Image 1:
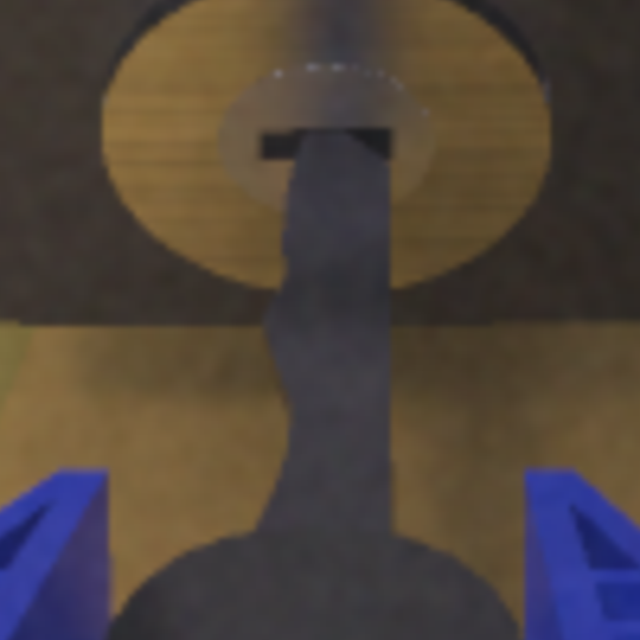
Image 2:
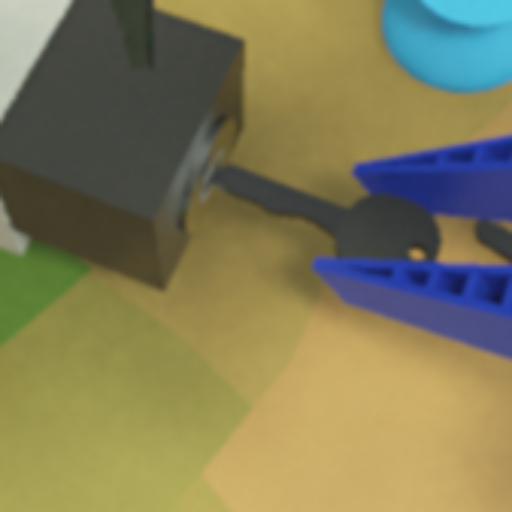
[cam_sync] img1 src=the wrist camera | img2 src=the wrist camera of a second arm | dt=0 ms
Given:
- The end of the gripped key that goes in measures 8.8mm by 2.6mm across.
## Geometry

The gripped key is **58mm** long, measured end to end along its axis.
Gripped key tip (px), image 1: (325, 145)

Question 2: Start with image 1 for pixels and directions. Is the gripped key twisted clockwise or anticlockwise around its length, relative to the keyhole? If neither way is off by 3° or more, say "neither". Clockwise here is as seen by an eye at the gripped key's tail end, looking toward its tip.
neither
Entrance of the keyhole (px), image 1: (326, 144)
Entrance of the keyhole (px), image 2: (211, 175)

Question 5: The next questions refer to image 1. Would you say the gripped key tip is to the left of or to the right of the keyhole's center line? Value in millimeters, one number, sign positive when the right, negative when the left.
0
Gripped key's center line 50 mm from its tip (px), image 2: (404, 249)
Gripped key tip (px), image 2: (212, 176)
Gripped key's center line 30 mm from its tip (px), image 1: (317, 494)
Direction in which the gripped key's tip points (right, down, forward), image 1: [-0.01, -0.56, 0.83]
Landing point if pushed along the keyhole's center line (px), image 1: (326, 144)
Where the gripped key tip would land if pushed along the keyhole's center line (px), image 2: (211, 175)
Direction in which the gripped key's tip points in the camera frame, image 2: [-0.91, -0.34, 0.24]
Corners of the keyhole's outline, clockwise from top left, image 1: (258, 129), (393, 128), (393, 158), (259, 159)

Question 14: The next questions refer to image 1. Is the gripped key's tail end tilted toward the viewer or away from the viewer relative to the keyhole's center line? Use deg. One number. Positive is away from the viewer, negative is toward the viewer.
0
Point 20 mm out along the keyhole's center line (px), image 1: (321, 365)
